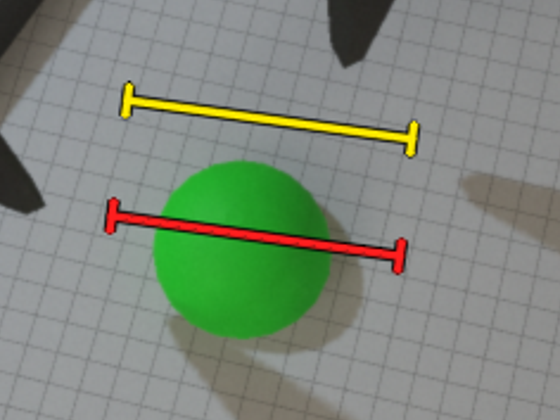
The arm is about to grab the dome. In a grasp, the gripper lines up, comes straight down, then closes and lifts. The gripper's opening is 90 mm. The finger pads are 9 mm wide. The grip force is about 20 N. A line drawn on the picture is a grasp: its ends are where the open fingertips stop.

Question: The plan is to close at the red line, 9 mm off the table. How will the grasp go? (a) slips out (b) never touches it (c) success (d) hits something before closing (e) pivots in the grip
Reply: c
